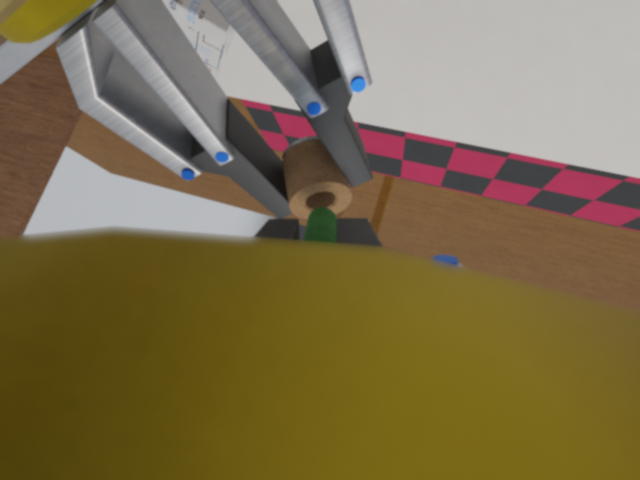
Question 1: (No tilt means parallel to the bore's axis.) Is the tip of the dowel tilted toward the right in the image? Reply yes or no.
yes

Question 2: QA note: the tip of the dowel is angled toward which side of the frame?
Right

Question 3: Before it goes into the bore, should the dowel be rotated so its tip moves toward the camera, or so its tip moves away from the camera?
It should be rotated so its tip moves toward the camera.

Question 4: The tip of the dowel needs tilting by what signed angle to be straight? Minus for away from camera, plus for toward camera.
+40°

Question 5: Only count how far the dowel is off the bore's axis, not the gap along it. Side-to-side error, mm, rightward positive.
-1.0 mm

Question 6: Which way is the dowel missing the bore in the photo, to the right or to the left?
It's missing it to the left.

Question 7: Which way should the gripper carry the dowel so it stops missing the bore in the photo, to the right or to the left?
It should carry it to the right.
